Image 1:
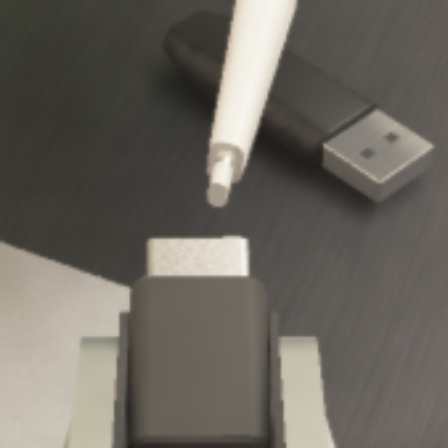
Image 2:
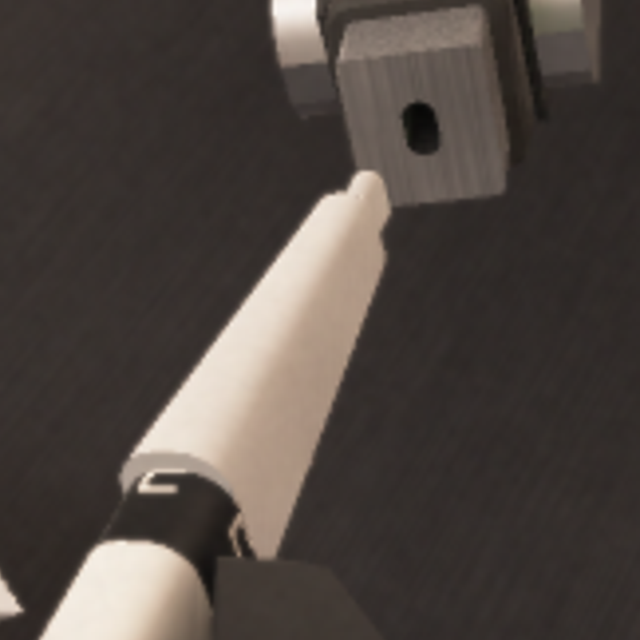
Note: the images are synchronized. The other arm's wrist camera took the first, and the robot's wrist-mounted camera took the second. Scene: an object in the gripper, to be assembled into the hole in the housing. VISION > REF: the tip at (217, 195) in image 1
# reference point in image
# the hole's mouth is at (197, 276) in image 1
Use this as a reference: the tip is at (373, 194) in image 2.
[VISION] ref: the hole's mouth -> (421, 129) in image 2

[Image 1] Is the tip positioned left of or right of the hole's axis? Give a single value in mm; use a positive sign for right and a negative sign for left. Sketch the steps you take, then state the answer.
Tip at (217, 195), hole at (197, 276)
Gap along the axis ≈ 9.7 mm
Pushed straight in, it lands at (219, 268)
Its miss has a component of 21.6 px right
Scale that way ≈ 10.1 px/mm
Offset = 21.6 / 10.1 = 2.1 mm
So: 2.1
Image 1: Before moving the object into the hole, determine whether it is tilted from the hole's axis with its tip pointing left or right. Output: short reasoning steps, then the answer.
Tip at (217, 195)
20 mm back along its center line: (250, 60)
If it were straight, that would be at (214, 57)
The difference has a component of 36.1 px right
At about 9.13 px/mm, that's 36.1 / 9.13 = 4.0 mm
Its back end leans asin(4.0 / 20) = 12° that way, so its tip points left
So: left
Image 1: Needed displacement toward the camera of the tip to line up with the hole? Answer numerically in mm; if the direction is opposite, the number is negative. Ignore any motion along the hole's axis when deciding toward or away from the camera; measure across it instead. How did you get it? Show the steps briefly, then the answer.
Image 1: tip at (217, 195), hole at (197, 276)
Image 2: tip at (373, 194), hole at (421, 129)
Let g be the gap along the axis, d the offset away from image 1's camera, and s the offset to the right in image 1
s ≈ 2.1 mm
In image 1 it looks 8.2 mm out along the axis: 0.78 g - 0.63 d + 0.01 s = 8.2
In image 2 it looks 4.5 mm out along the axis: 0.51 g + 0.82 d + 0.25 s = 4.5
Solving: g = 9.6 mm, d = -1.1 mm
So: -1.1
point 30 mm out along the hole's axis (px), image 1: (195, 63)
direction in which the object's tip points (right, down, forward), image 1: [-0.19, 0.82, -0.54]
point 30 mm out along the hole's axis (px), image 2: (377, 401)
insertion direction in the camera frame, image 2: [0.19, -0.58, 0.79]
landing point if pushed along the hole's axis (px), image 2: (387, 117)
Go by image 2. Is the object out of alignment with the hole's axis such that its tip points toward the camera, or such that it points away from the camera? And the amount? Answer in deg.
toward, 4 degrees
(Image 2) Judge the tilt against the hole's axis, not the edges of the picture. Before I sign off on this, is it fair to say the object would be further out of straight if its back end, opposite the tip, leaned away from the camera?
Yes
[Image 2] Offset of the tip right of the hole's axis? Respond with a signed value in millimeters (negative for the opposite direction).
-2.4
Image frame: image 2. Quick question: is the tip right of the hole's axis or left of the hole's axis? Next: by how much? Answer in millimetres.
left, 2.4 mm
